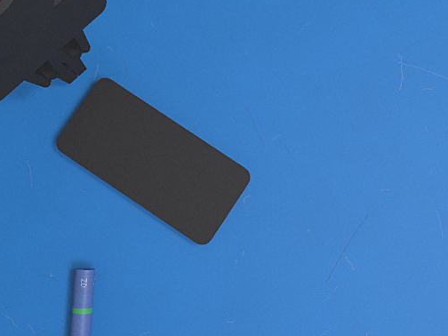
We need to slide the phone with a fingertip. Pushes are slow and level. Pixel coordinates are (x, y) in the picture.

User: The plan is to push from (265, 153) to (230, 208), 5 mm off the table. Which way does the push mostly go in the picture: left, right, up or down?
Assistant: down

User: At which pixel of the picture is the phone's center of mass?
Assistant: (153, 160)

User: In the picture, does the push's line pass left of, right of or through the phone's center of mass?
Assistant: Right of it

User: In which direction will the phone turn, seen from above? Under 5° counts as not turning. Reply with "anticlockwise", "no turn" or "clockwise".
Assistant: clockwise
